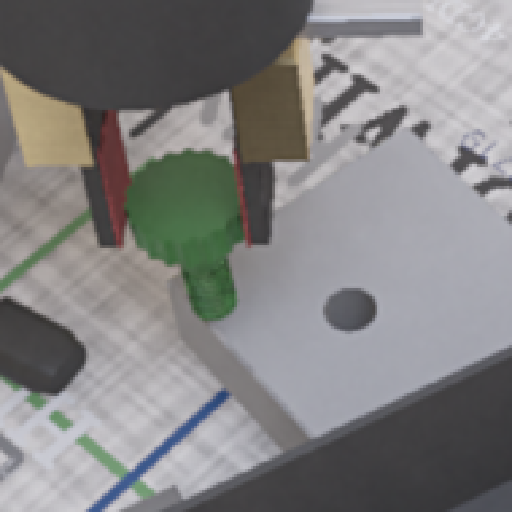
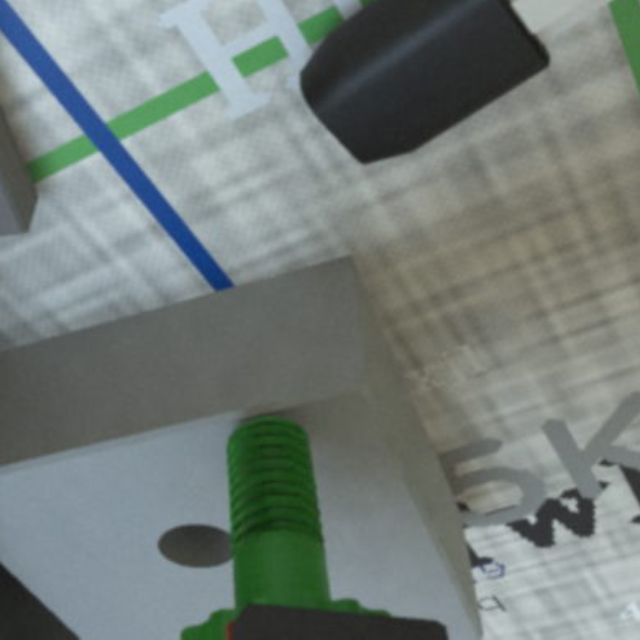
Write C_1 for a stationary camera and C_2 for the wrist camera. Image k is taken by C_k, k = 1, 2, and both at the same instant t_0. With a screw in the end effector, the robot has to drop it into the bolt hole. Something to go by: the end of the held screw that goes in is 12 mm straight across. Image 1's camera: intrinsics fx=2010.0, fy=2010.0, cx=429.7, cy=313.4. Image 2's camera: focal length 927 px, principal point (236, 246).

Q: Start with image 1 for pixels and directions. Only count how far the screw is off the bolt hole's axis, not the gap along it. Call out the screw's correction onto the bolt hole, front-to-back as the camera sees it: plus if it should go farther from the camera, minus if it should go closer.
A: -7 mm
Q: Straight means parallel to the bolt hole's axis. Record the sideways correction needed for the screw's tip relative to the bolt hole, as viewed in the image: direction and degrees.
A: Left, 2°
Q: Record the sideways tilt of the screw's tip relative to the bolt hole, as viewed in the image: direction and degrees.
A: Right, 2°
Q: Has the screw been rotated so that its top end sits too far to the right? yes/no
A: no
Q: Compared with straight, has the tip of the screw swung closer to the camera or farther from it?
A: closer
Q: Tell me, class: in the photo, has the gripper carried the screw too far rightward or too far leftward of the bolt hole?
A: It has carried it too far leftward.
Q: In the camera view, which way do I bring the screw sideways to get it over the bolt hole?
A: To the right
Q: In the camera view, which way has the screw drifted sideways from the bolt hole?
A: To the left
